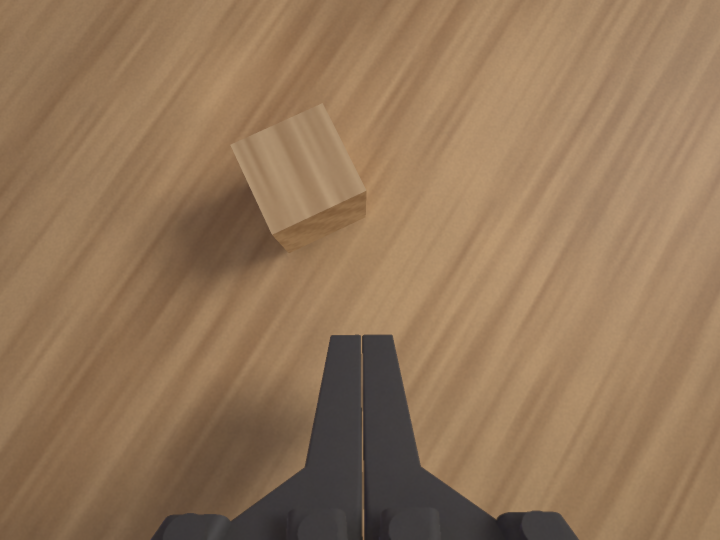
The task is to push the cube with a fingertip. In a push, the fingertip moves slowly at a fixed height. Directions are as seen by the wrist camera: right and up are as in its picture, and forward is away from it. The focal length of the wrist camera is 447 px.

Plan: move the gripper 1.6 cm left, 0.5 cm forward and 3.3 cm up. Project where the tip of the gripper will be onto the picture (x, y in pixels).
(288, 211)

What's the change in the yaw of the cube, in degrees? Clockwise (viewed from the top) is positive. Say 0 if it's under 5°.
27

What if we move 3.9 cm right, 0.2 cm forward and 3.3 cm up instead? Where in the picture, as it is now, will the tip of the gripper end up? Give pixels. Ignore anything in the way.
(546, 210)

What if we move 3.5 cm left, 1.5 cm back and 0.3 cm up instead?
(155, 374)

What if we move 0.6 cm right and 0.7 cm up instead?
(391, 333)
